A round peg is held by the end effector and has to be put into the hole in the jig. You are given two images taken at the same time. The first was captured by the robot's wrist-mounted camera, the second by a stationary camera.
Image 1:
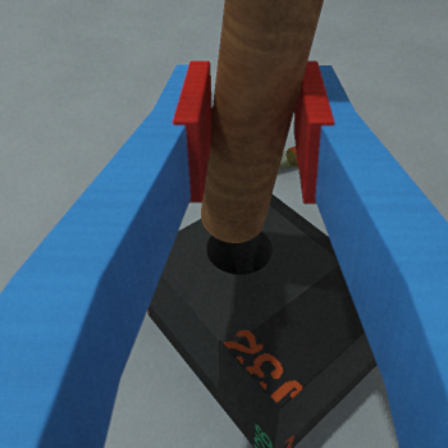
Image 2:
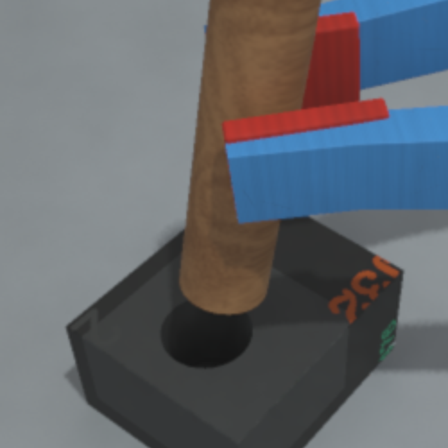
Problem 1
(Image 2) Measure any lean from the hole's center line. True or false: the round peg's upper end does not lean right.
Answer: false

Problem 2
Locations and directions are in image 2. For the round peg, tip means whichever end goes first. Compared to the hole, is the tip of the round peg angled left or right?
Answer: Left.

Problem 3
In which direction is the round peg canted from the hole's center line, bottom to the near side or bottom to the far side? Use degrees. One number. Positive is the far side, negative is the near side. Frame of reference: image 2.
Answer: -6

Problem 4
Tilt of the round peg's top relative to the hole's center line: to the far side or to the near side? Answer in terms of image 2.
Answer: Far side

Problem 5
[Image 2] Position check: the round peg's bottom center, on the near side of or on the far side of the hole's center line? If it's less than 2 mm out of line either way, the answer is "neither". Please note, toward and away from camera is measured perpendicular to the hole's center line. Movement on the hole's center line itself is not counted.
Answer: Near side

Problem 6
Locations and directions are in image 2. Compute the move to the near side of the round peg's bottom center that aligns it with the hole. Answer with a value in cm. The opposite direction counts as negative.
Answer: -0.3

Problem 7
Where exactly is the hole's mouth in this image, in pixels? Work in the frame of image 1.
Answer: [239, 248]

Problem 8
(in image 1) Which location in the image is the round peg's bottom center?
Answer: [232, 218]

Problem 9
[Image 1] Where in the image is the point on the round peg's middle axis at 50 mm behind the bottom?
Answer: [251, 116]

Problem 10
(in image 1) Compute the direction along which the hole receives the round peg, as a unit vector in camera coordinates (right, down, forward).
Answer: [-0.03, 0.83, 0.56]

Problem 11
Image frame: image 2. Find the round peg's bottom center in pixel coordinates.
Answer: [222, 288]

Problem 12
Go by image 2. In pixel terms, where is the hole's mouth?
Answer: [206, 331]

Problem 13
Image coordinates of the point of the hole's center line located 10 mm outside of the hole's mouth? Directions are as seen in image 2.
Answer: [204, 308]

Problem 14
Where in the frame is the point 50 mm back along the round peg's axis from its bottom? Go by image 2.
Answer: [246, 130]

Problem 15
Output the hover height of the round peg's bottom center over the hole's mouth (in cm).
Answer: 2.1 cm

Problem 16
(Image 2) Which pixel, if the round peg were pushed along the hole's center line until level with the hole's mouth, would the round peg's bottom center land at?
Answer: [226, 337]

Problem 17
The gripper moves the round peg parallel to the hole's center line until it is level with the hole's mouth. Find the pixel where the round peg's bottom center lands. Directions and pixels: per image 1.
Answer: [231, 258]

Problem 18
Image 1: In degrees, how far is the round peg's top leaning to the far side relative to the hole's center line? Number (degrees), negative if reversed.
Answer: -10

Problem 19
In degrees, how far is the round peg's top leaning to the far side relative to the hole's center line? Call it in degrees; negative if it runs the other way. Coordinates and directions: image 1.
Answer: -10
